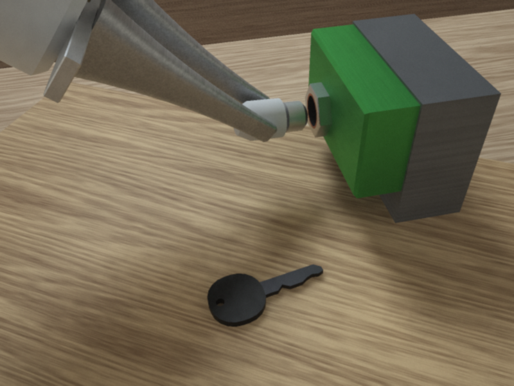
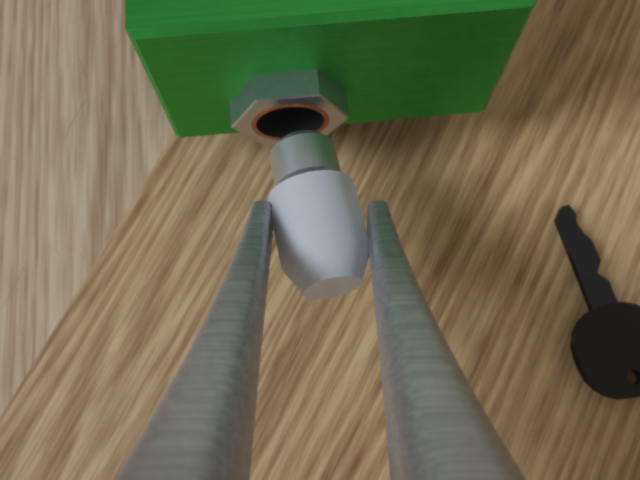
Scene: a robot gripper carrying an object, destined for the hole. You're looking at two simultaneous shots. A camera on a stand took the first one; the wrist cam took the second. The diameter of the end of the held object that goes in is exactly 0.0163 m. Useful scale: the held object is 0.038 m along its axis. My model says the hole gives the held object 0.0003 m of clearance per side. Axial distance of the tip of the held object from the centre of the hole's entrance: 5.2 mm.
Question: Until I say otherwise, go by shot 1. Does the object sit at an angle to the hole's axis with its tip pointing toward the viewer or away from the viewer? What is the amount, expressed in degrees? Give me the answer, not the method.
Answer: 9 degrees away
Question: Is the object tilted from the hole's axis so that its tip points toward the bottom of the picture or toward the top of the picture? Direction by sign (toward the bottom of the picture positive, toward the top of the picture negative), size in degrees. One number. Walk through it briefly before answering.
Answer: Tip at [303, 115]
20 mm back along its center line: [269, 119]
If it were straight, that would be at [267, 120]
The difference has a component of 1.1 px toward the top of the picture
At about 1.88 px/mm, that's 1.1 / 1.88 = 0.6 mm
Its rear end leans asin(0.6 / 20) = 2° that way, so its tip points toward the bottom of the picture
Answer: 2
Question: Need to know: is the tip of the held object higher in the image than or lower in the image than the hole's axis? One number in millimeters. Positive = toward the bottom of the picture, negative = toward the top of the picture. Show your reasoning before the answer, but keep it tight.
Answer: Tip at [303, 115], hole at [312, 111]
Gap along the axis ≈ 5.2 mm
Pushed straight in, it lands at [312, 114]
Its miss has a component of 3.1 px toward the bottom of the picture
Scale that way ≈ 1.85 px/mm
Offset = 3.1 / 1.85 = 1.7 mm
Answer: 1.7
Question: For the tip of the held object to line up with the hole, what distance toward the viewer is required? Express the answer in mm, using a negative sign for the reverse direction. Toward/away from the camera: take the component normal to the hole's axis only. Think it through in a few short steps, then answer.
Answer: Shot 1: tip at [303, 115], hole at [312, 111]
Shot 2: tip at [299, 143], hole at [290, 123]
Let g be the gap along the axis, d the offset away from shot 1's camera, and s the offset downward in shot 1
s ≈ 1.7 mm
In shot 1 it looks 4.8 mm out along the axis: 0.97 g + 0.26 d = 4.8
In shot 2 it looks 1.9 mm across the axis (right is positive): -0.82 d + 0.57 s = 1.9
Solving: g = 5.3 mm, d = -1.1 mm
Answer: -1.1
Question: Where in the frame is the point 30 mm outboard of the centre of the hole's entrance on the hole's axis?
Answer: [258, 118]
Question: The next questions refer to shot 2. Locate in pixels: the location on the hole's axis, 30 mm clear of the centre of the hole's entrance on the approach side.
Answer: [300, 239]
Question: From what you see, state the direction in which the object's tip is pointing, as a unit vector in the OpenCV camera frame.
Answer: [-0.20, -0.90, 0.39]
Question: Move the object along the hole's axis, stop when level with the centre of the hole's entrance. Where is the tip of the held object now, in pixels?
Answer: [298, 123]
